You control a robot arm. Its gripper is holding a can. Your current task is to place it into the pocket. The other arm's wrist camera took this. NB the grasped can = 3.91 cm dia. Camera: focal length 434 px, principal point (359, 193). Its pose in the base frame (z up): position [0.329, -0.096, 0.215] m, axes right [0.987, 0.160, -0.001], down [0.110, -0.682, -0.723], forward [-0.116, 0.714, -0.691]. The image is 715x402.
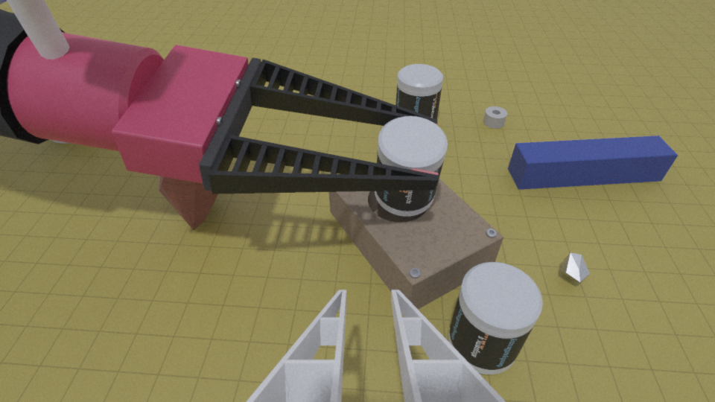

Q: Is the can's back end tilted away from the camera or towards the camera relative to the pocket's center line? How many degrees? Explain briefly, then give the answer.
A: If it were straight, the can would be seen about 47° from end-on
It's seen about 36° from end-on
Its back end leans 47 - 36 = 11° towards the camera, so its bottom points away from the camera
So: towards, 11 degrees
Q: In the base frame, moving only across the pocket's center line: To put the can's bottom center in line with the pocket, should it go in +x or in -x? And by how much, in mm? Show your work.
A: Move right ≈ -3.4 mm, along [1.00, 0.03, 0.00]
Move away from the camera ≈ 0.3 mm, along [-0.03, 1.00, 0.00]
x: -3.4 × 1.0 + 0.3 × -0.03 = -3.4 mm
So: -x, 3.4 mm
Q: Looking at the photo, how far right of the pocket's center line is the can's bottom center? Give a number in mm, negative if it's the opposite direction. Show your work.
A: Bottom at (404, 193), pocket at (398, 199)
Gap along the axis ≈ 6.9 mm
Pushed straight in, it lands at (403, 200)
Its miss has a component of 5.1 px right
Scale that way ≈ 1.5 px/mm
Offset = 5.1 / 1.5 = 3.4 mm
So: 3.4
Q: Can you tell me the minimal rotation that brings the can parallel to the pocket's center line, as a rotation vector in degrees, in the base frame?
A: [-10, -2, 0]
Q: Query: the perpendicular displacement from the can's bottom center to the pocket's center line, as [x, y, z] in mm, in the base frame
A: [-3.4, 0.2, 0.0]
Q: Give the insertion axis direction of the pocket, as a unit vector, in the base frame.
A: [0.00, 0.00, -1.00]
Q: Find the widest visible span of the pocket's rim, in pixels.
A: 62 px
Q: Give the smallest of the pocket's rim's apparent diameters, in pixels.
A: 43 px
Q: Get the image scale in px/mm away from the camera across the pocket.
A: 1.0
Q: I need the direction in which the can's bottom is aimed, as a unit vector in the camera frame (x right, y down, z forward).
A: [-0.01, 0.59, 0.81]
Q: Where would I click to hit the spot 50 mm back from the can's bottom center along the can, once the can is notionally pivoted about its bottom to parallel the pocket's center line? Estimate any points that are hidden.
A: (410, 130)
